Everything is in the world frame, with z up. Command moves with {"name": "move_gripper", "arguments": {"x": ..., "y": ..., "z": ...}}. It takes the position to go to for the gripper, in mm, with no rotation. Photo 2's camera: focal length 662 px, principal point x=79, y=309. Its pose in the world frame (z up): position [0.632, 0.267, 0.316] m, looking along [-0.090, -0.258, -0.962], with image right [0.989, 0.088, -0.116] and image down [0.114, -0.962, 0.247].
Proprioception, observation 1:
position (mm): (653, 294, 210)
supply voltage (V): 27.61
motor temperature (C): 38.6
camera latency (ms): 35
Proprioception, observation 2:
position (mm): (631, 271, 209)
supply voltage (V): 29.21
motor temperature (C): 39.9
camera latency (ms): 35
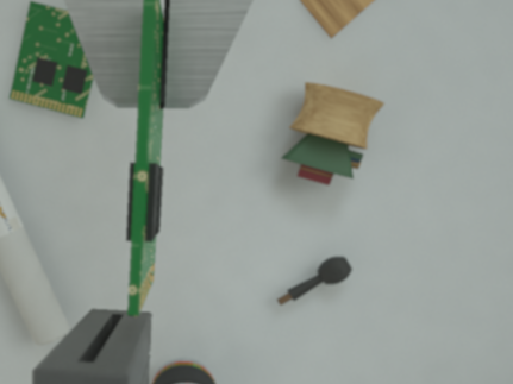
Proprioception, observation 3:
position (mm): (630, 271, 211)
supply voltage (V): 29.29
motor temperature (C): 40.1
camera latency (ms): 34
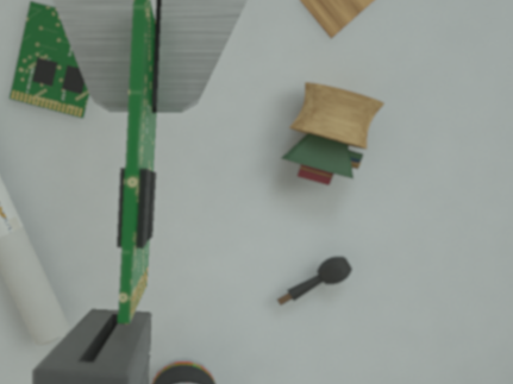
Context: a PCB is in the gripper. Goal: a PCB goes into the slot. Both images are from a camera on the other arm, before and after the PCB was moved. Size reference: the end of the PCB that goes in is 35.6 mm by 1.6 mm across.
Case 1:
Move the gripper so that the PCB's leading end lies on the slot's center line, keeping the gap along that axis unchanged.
{"name": "move_gripper", "arguments": {"x": 626, "y": 271, "z": 219}}
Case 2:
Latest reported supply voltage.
29.29 V
